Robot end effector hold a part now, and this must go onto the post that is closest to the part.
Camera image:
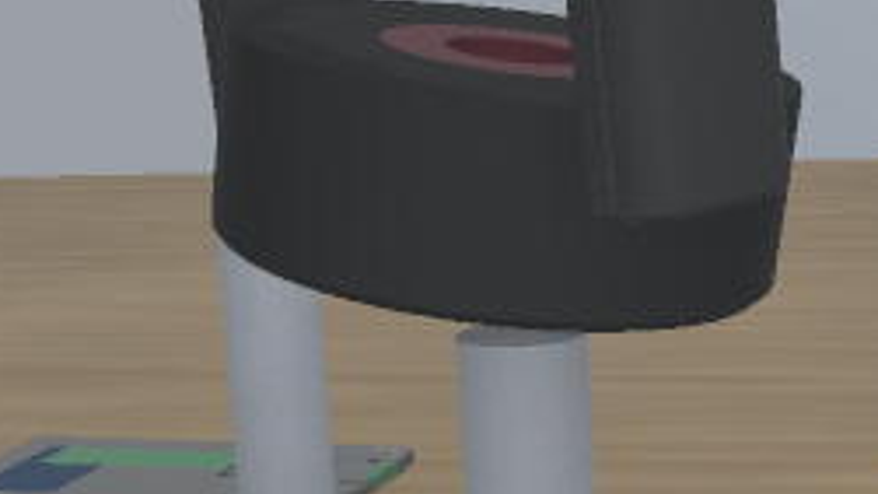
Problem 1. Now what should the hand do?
Swing the part's back end 10° to the left and 4° away from the viewer, pivoting on its leading end. Move the part 1.7 mm to the right and 1.1 mm toward the viewer. Then guide it straight on.
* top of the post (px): [521, 333]
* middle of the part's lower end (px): [492, 253]
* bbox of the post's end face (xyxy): [455, 319, 587, 347]
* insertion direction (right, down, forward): [0.05, 0.97, 0.22]
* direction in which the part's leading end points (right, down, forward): [-0.12, 0.95, 0.29]
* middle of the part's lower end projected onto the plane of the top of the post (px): [496, 331]
